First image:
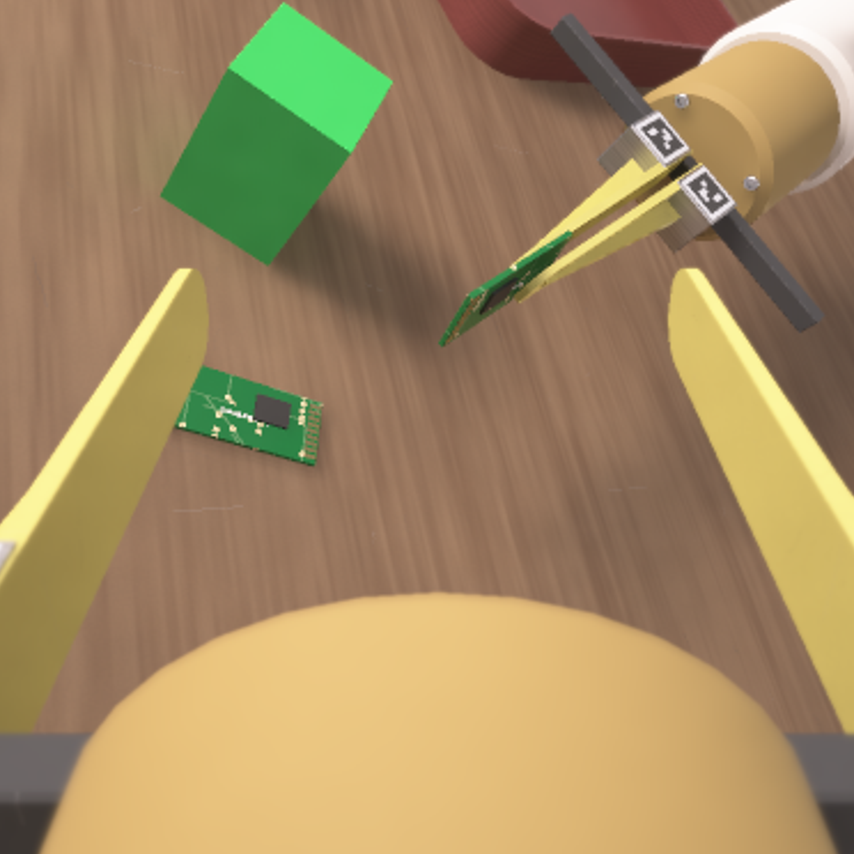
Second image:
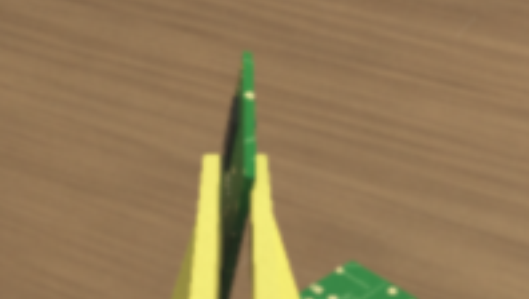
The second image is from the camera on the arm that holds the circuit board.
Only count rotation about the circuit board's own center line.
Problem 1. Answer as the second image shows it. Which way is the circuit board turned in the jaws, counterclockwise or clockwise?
Clockwise
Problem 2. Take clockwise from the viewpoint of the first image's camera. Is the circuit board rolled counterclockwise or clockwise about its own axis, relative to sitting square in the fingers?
Counterclockwise
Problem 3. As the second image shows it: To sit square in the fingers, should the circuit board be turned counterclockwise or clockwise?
Counterclockwise
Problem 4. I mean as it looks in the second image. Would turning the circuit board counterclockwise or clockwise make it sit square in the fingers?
Counterclockwise
